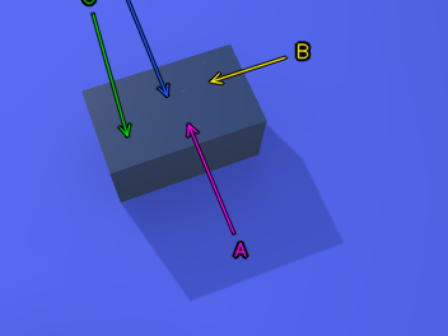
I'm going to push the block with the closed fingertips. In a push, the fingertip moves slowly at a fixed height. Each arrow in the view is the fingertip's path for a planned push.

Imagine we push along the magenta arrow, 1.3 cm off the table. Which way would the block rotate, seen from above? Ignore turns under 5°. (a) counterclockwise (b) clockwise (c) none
a
